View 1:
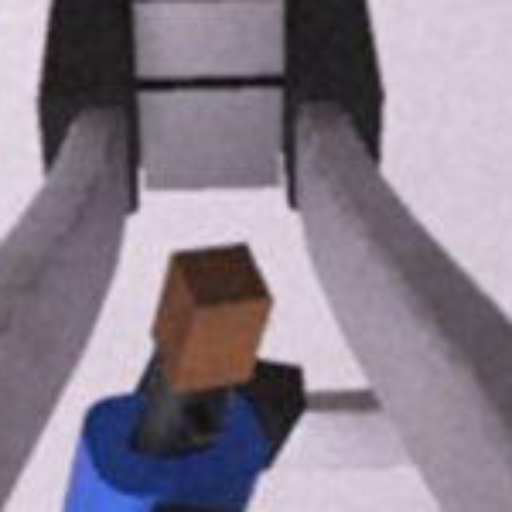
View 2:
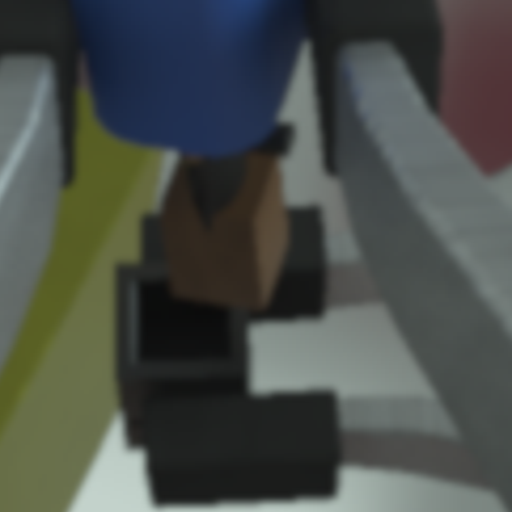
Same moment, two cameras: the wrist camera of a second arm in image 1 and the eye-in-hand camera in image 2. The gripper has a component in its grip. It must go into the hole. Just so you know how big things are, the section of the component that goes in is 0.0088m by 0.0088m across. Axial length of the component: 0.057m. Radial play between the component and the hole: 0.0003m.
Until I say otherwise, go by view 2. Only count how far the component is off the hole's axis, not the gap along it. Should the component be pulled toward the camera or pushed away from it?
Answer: pushed
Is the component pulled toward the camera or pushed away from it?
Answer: pulled
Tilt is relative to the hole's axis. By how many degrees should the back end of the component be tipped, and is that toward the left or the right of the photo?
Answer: 4°, toward the right.
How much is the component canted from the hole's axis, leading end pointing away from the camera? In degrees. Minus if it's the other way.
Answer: -11
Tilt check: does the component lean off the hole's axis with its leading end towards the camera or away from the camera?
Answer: Towards
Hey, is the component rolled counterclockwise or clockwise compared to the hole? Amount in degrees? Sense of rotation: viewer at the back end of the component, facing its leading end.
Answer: 18° clockwise
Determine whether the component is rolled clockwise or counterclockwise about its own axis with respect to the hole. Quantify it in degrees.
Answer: 18° clockwise
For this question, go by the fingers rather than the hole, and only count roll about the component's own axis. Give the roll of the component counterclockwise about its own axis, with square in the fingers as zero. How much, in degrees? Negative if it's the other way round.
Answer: -18
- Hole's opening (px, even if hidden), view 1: [211, 147]
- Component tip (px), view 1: [222, 274]
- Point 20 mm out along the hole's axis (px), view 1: [214, 280]
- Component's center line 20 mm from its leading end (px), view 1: [191, 383]
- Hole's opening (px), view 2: [181, 318]
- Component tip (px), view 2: [231, 269]
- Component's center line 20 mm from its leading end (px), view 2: [215, 142]
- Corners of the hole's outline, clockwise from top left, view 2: [134, 279], [227, 276], [230, 357], [135, 360]
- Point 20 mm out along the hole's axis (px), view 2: [177, 237]
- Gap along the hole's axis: 14.0 mm
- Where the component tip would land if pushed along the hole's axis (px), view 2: [231, 324]
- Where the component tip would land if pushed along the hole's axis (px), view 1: [221, 178]
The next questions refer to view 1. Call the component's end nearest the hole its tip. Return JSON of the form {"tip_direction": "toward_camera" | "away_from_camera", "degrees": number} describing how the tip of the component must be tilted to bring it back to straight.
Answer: {"tip_direction": "away_from_camera", "degrees": 4}
